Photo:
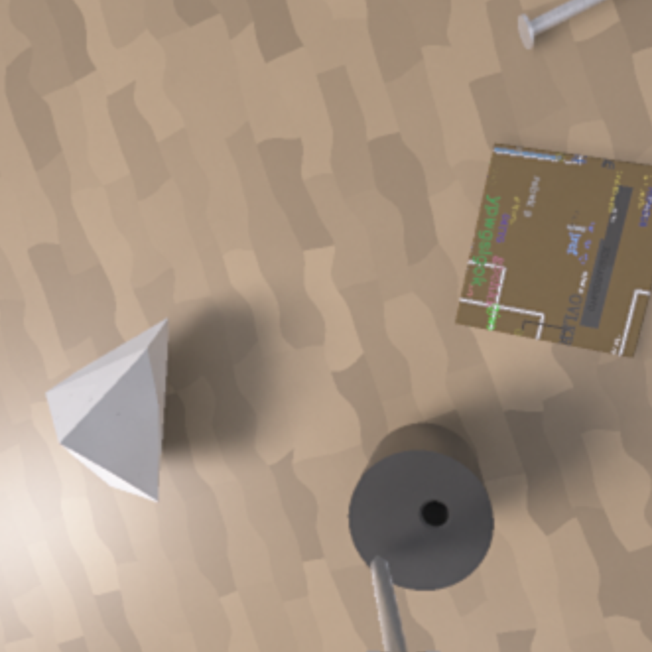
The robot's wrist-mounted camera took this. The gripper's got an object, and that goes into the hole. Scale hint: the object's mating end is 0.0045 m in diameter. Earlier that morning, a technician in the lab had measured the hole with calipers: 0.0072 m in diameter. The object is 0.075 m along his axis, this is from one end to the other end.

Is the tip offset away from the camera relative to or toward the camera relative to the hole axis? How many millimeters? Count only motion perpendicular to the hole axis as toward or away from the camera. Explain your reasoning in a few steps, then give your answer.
Tip at x=377, y=556, hole at x=435, y=514
Gap along the axis ≈ 1.8 mm
Pushed straight in, it lands at x=378, y=553
Its miss has a component of 49.2 px away from the camera
Scale that way ≈ 3.57 px/mm
Offset = 49.2 / 3.57 = 13.8 mm
So: 13.8 mm away
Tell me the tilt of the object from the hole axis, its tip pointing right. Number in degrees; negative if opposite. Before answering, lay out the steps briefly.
Tip at x=377, y=556
30 mm back along its center line: x=388, y=610
If it were straight, that would be at x=363, y=609
The difference has a component of 24.8 px right
At about 4.61 px/mm, that's 24.8 / 4.61 = 5.4 mm
Its rear end leans asin(5.4 / 30) = 10° that way, so its tip points left
So: -10
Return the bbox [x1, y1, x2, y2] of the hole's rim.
[421, 501, 449, 527]
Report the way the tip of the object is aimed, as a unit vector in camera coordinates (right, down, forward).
[0.00, -0.08, 1.00]
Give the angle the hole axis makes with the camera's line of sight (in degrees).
18
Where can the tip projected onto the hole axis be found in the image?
x=435, y=516
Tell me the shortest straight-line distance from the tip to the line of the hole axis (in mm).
19.4
